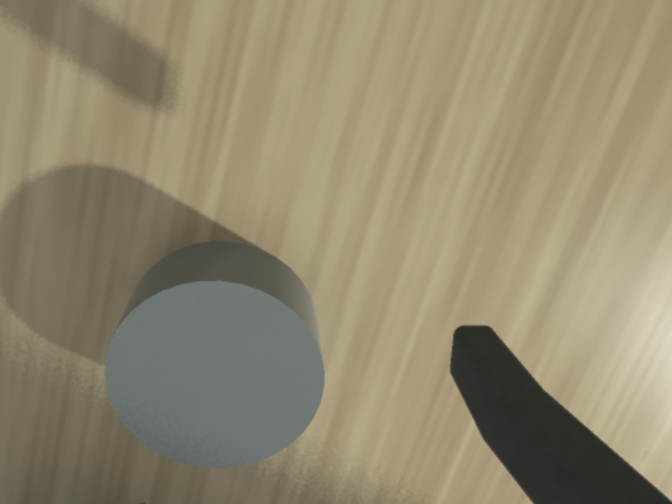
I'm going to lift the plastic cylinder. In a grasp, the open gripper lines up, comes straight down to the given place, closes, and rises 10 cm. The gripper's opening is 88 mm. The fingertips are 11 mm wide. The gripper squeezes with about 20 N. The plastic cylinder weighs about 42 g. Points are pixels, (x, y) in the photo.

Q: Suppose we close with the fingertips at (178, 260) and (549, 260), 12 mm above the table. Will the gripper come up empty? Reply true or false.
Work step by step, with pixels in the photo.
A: Way in: a finger hits the plastic cylinder at (171, 300).
Answer: true
